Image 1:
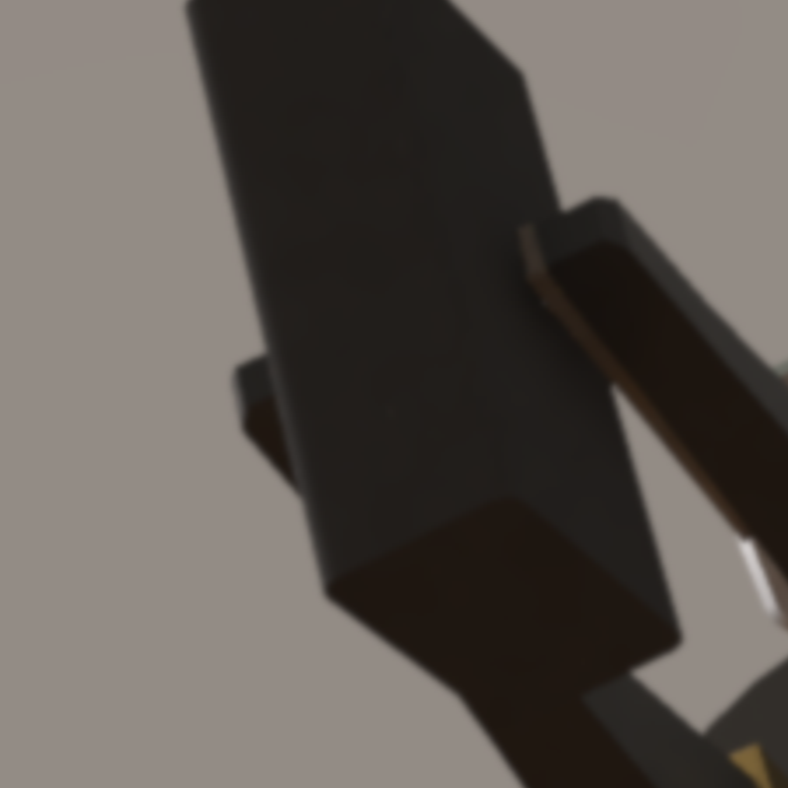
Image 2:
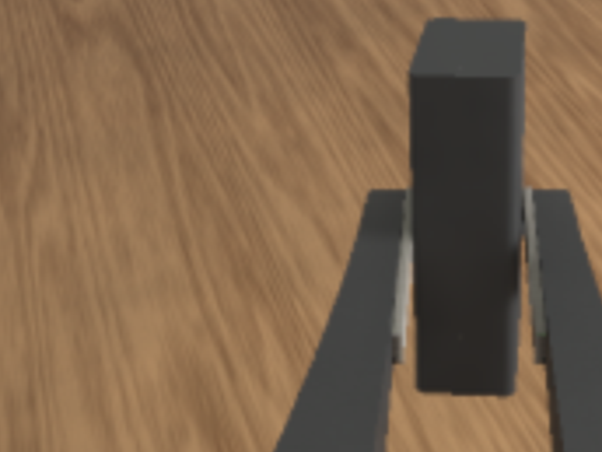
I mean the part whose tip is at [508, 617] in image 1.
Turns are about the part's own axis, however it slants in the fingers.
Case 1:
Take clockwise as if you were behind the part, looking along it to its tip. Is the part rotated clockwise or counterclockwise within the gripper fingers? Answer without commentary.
clockwise

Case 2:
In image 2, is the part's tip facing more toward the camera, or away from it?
away

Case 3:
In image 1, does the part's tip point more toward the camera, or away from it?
toward

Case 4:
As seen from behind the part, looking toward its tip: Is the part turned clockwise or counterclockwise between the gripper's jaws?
clockwise
